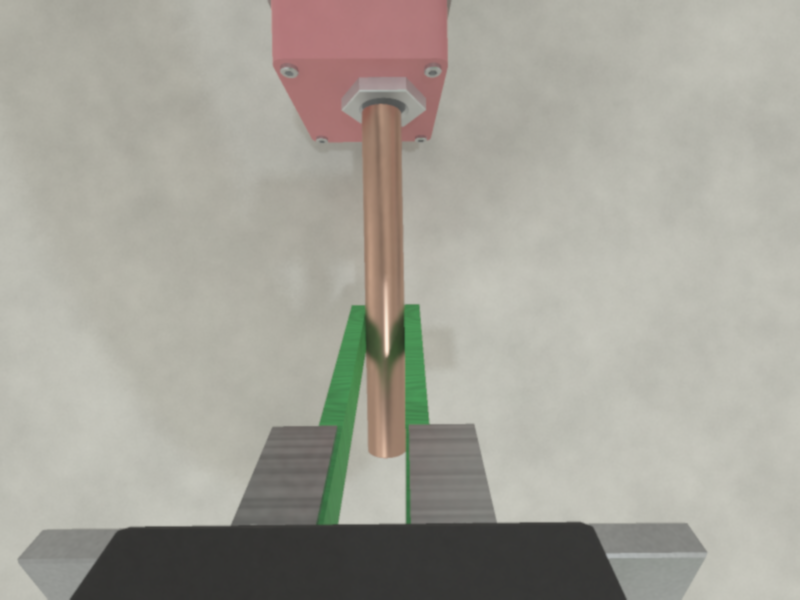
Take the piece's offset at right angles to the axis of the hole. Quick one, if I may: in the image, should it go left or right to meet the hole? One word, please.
right

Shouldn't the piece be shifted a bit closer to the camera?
No

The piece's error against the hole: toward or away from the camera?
Toward
